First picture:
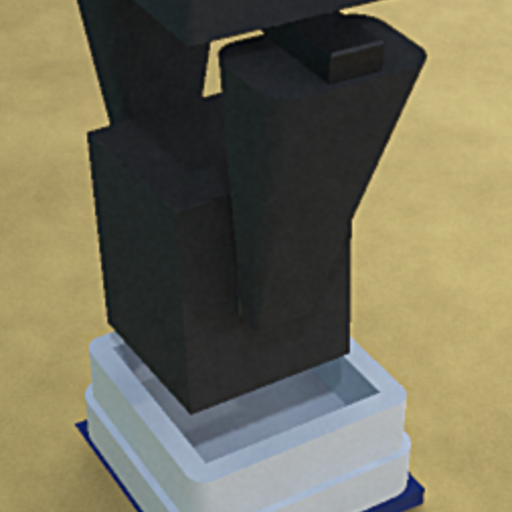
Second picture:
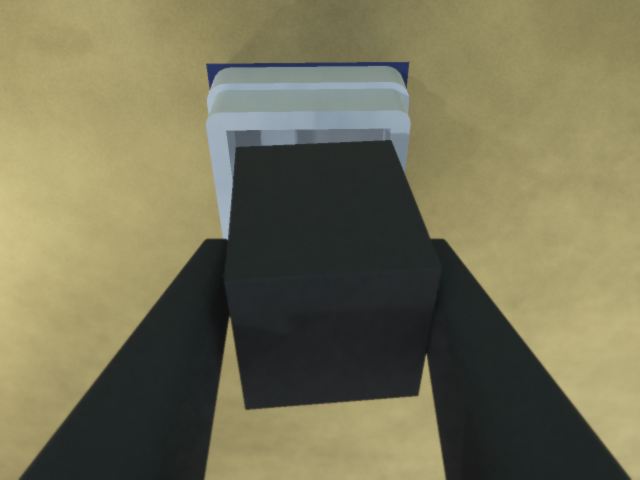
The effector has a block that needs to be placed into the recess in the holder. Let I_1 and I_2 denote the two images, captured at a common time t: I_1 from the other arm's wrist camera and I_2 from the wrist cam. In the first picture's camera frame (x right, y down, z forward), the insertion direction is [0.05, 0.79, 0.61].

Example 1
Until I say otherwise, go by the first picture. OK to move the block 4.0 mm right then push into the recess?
No. Tilt the block's rear end 3.4 degrees towards the camera, pivoting on its leading end. Then make that move, and push it straight in.
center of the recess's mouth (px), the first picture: (242, 369)
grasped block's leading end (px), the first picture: (225, 338)
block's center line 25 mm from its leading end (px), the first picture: (221, 248)
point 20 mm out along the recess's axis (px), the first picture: (242, 303)
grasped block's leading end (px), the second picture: (315, 206)
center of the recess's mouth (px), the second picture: (310, 197)
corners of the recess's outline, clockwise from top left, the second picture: (226, 130), (390, 128), (380, 254), (242, 256)
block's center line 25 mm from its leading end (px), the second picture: (322, 263)
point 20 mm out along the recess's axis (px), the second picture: (310, 238)
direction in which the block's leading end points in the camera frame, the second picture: [-0.09, -0.61, 0.78]
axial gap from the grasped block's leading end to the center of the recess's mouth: 10.0 mm
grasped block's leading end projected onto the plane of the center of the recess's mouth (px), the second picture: (314, 187)
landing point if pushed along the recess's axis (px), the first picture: (226, 371)
